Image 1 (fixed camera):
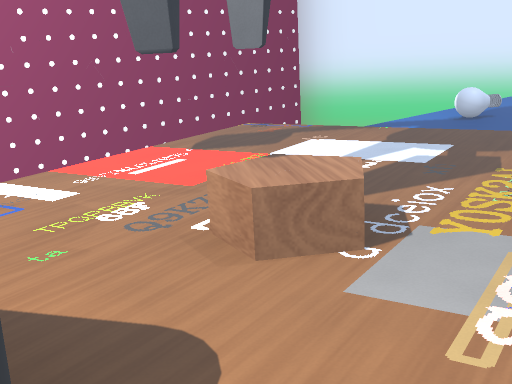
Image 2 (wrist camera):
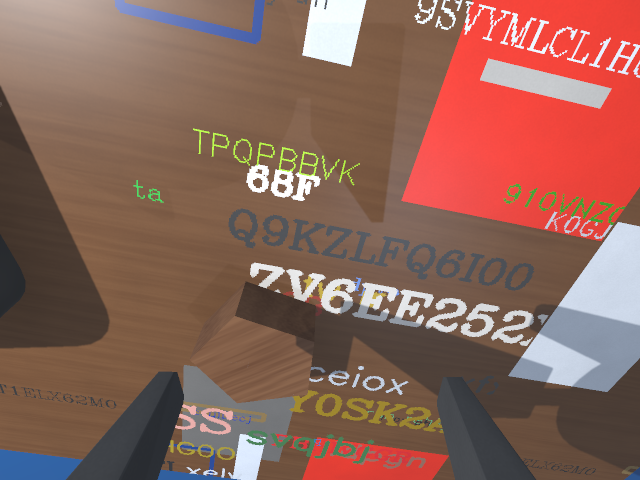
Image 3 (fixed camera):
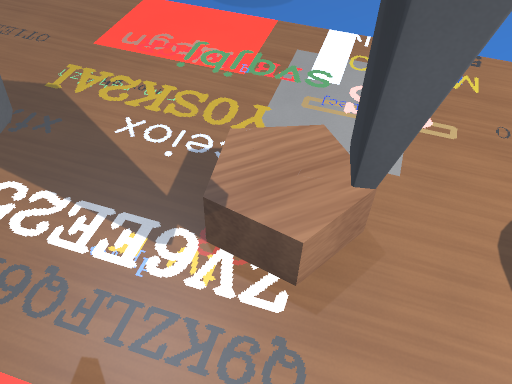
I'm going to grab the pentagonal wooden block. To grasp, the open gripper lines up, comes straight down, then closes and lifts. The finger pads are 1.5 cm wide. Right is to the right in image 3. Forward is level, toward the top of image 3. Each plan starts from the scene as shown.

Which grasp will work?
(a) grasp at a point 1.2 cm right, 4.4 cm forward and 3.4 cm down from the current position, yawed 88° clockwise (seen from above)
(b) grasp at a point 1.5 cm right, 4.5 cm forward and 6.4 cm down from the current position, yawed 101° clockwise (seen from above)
(b)

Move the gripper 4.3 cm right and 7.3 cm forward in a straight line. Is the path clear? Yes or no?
Yes

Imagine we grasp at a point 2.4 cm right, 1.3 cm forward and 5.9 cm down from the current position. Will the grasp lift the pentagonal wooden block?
No

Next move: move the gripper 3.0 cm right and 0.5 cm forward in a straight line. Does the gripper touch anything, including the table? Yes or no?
No

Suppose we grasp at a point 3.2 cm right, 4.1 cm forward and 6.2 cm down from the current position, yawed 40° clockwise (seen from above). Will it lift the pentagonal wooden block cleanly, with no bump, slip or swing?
Yes

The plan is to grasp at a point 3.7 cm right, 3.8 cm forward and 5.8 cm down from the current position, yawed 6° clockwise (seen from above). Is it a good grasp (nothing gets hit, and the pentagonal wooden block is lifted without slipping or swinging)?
Yes.

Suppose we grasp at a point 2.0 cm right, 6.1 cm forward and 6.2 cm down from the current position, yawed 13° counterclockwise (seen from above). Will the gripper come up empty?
No.

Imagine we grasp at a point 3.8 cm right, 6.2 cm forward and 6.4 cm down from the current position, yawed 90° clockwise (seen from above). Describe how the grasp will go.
A finger hits the pentagonal wooden block on the way in.

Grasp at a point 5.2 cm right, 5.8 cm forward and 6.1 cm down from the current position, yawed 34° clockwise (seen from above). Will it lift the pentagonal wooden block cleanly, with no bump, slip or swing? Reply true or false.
false

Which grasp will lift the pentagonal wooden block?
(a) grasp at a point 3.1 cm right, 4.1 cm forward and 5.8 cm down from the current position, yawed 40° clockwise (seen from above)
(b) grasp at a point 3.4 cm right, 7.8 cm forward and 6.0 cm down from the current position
(a)

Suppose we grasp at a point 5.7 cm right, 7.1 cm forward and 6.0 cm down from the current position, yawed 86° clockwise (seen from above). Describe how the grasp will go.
A finger hits the pentagonal wooden block on the way in.

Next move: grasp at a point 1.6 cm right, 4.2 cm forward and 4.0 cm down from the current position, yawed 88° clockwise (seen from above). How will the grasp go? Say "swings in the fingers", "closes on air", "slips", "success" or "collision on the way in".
closes on air
